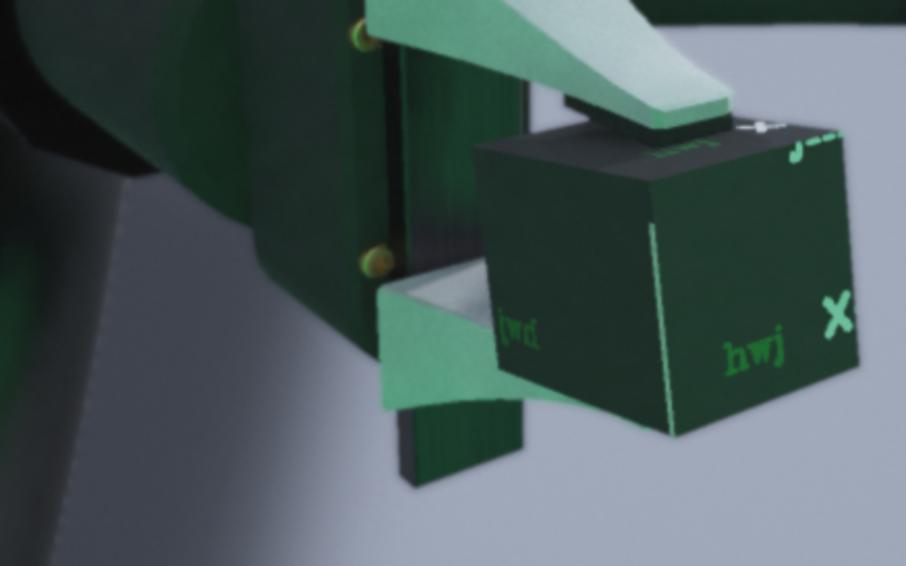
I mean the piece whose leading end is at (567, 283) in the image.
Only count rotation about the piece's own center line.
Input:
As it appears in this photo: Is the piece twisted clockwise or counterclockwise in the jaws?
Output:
Counterclockwise
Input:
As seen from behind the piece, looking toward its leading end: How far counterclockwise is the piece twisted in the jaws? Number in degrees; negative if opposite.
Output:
-10.8
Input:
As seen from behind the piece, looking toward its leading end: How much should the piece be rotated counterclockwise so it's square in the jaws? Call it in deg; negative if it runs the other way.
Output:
+10.8
